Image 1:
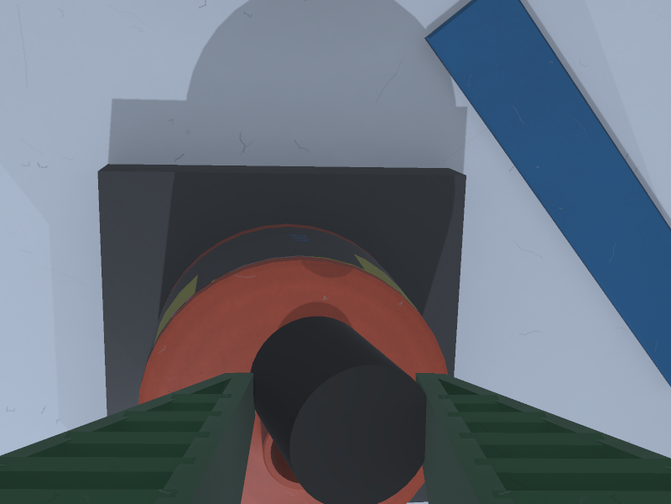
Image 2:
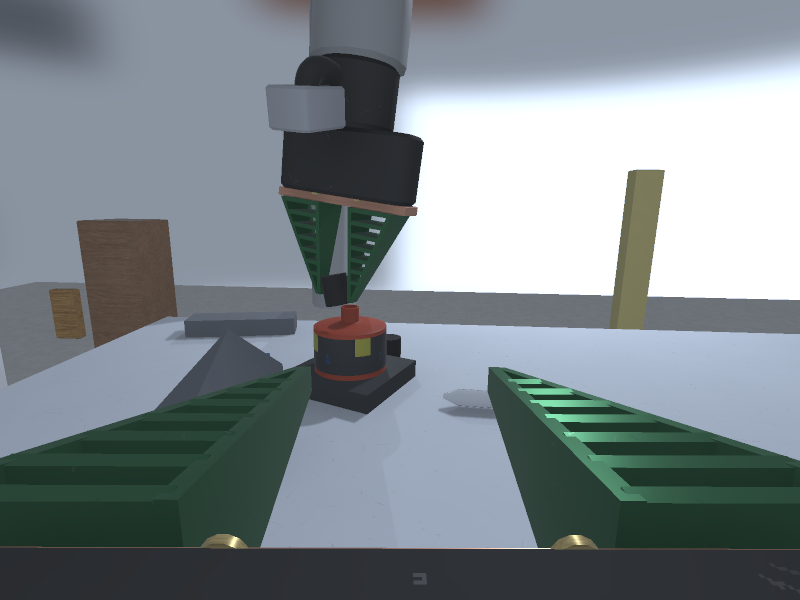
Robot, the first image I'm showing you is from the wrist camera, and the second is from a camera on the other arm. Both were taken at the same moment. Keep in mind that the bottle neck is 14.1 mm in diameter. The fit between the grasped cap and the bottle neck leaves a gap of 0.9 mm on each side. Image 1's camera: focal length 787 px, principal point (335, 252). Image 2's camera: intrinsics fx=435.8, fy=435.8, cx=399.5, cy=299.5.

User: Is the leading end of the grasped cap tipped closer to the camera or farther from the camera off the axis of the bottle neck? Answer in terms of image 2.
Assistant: Closer
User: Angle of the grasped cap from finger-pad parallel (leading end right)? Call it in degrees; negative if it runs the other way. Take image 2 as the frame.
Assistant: 19
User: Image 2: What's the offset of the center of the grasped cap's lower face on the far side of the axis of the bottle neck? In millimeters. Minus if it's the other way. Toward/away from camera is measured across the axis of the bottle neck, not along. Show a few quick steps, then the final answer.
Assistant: Image 2: leading end at (338, 304), bottle neck at (349, 306)
Image 1: leading end at (311, 377), bottle neck at (305, 451)
Let g be the gap along the axis, d the offset away from image 2's camera, and s the offset to the right in image 2
s ≈ -8.3 mm
In image 2 it looks 1.8 mm out along the axis: 0.97 g + 0.23 d = 1.8
In image 1 it looks -10.6 mm out along the axis: 0.46 g + 0.82 d + 0.34 s = -10.6
Solving: g = 4.7 mm, d = -12.1 mm
Answer: -12.1
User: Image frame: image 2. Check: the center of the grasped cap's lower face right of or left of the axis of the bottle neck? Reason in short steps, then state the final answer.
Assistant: Leading end at (338, 304), bottle neck at (349, 306)
Gap along the axis ≈ 4.8 mm
Pushed straight on, it lands at (339, 310)
Its miss has a component of 11.0 px left
Scale that way ≈ 1.31 px/mm
Offset = 11.0 / 1.31 = 8.4 mm
Answer: Left
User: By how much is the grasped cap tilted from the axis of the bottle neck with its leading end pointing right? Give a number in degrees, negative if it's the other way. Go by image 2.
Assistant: 10
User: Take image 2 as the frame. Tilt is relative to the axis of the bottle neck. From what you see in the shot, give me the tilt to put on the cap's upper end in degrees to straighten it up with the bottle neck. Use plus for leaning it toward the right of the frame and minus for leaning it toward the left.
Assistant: 10°
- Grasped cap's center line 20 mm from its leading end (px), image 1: (357, 430)
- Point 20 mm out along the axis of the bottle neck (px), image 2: (349, 281)
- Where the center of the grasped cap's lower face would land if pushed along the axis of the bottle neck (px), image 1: (308, 366)
